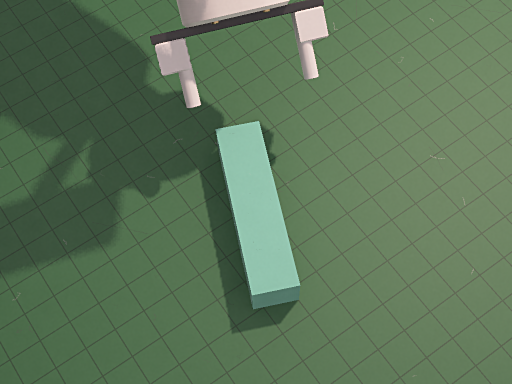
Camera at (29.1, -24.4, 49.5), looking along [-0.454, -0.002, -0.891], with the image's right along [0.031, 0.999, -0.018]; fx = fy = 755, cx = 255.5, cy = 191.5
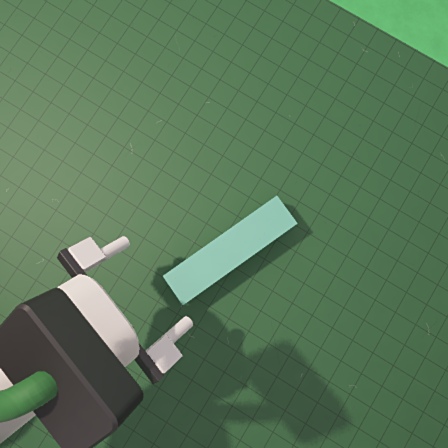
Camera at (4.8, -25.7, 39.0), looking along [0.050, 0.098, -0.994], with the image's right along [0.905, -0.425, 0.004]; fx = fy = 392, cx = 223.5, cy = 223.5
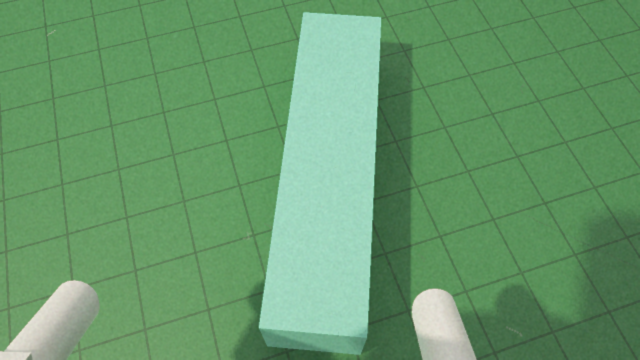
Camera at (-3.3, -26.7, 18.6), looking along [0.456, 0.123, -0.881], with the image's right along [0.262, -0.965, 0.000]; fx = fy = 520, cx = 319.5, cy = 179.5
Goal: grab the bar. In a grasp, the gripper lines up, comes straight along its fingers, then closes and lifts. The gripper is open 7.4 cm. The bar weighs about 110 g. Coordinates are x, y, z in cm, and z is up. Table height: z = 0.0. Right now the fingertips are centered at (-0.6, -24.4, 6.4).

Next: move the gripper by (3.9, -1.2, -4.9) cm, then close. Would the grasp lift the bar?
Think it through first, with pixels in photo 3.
Open fingertips: (232, 240) and (443, 245)
Their height above the table: 1.4 cm
Way in: clear.
The fingers overlap it by 2.9 cm from their tips.
Width at the pads: 3.1 cm
Once gripped, the pads press on it head-on.
Weight: about 110 g
Center of mass: (329, 167)
The pads can hold that.
Answer: Yes
